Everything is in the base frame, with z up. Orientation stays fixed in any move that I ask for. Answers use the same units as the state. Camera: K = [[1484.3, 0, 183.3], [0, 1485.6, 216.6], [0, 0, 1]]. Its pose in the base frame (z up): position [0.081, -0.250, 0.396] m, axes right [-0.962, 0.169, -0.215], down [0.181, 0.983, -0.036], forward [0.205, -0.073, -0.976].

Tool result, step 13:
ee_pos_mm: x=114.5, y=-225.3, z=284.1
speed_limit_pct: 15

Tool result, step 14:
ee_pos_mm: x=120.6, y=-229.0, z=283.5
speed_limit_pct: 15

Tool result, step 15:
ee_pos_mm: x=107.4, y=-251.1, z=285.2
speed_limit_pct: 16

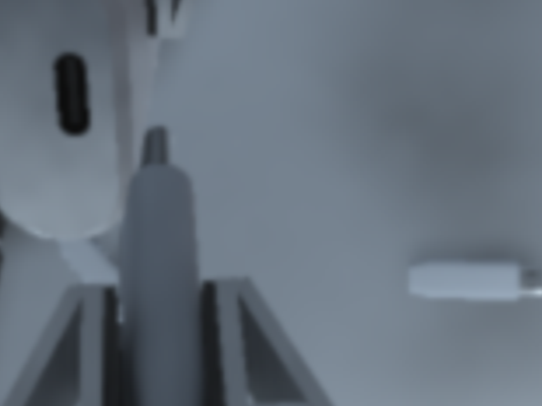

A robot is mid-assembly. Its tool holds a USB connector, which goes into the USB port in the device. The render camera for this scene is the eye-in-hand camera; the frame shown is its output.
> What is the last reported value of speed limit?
16%
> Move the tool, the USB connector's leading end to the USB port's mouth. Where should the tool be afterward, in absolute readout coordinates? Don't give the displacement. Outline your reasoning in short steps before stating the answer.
Now at x=107.4, y=-251.1, z=285.2
Move by x=6.9, y=-7.7, z=-1.7
x: 107.4 + 6.9 = 114.3
y: -251.1 - 7.7 = -258.8
z: 285.2 - 1.7 = 283.5
=> x=114.3, y=-258.8, z=283.5
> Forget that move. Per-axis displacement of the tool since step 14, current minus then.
x=-13.2, y=-22.1, z=1.7
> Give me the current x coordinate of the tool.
107.4 mm
